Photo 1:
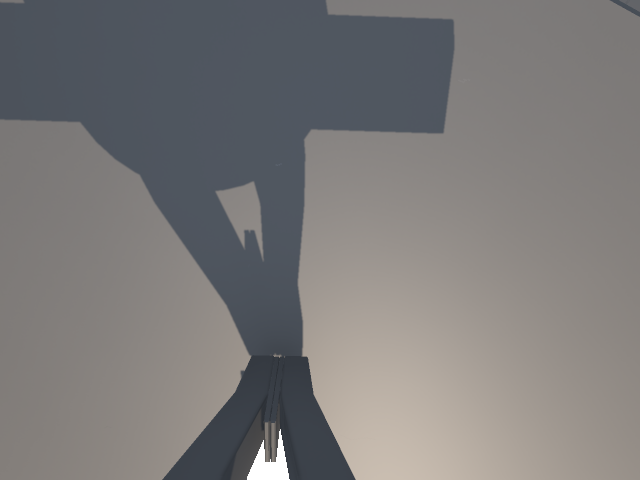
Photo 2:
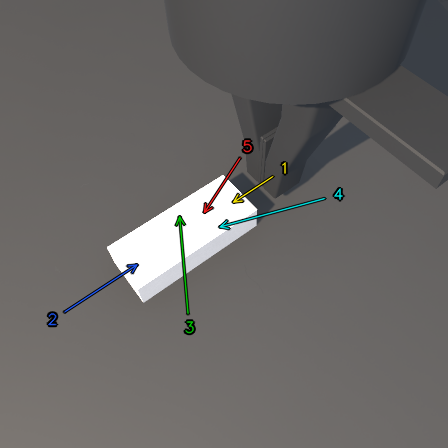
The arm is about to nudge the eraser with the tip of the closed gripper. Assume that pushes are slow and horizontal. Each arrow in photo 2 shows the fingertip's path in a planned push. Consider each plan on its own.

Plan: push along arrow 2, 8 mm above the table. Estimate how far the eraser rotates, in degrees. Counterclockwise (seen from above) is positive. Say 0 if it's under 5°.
0

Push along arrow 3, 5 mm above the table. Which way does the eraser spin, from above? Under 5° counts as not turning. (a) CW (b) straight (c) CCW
a
